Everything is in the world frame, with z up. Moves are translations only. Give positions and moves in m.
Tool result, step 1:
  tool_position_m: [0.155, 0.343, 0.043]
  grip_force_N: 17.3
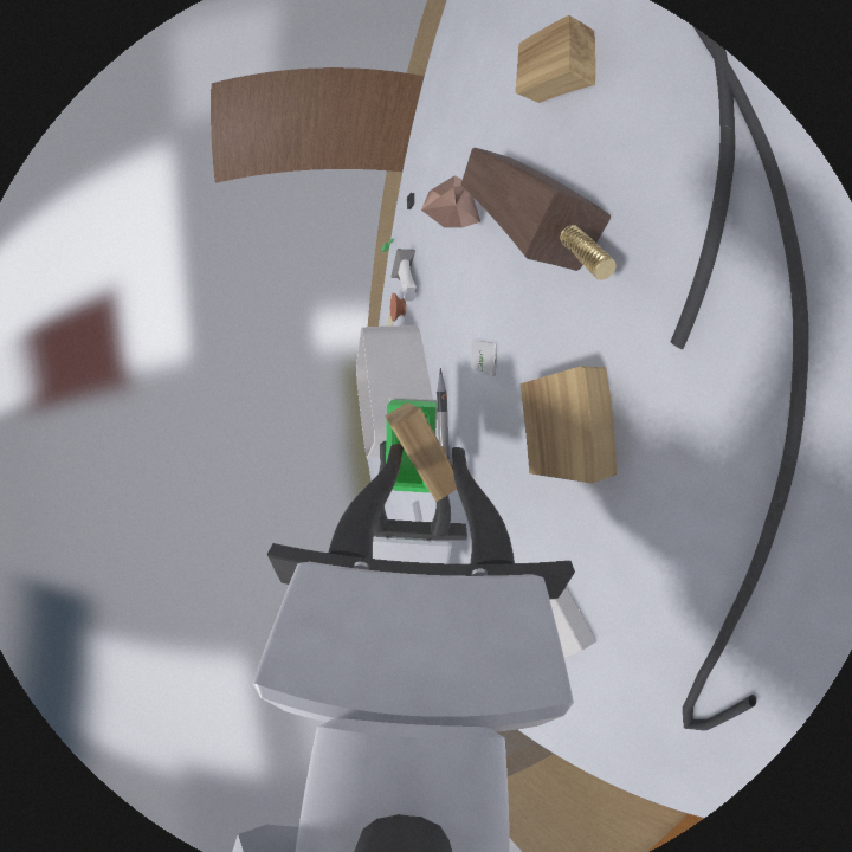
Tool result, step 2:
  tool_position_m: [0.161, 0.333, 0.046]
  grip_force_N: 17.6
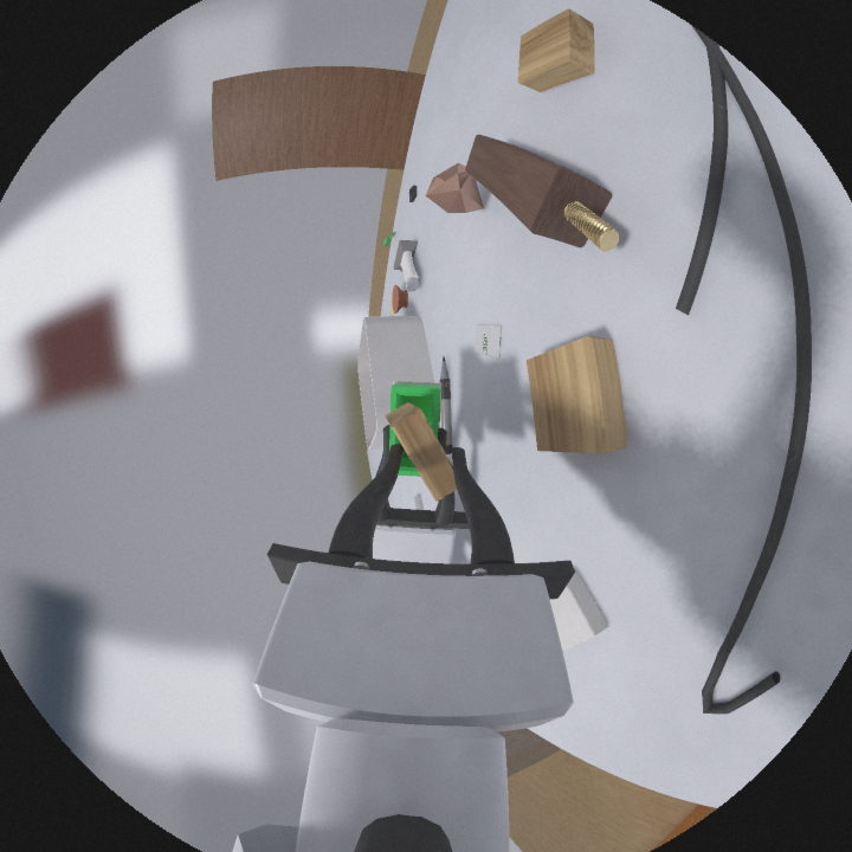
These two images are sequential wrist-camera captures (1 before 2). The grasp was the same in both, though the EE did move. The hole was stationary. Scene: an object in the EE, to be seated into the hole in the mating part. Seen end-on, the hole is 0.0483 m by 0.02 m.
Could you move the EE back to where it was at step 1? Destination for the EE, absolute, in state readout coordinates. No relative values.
[0.155, 0.343, 0.043]
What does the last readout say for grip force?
17.6 N
